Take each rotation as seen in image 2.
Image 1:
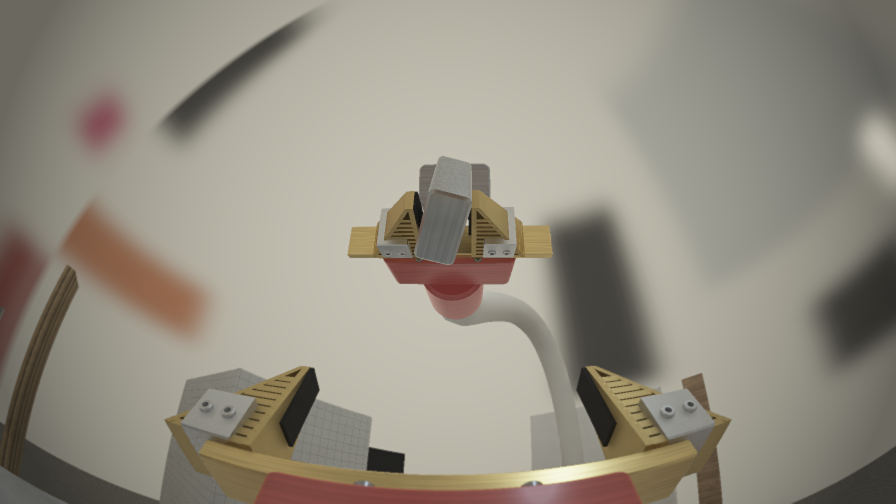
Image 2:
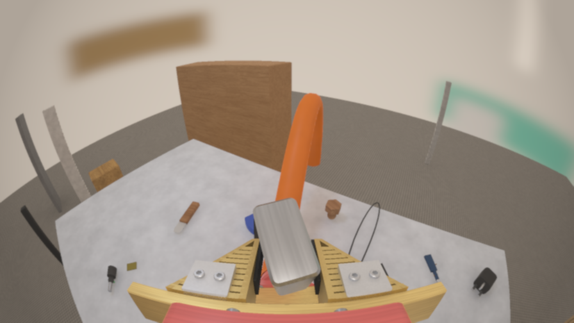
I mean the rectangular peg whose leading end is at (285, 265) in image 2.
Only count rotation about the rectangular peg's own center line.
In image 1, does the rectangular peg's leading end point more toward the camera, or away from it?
toward

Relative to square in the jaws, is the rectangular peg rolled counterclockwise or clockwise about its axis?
counterclockwise
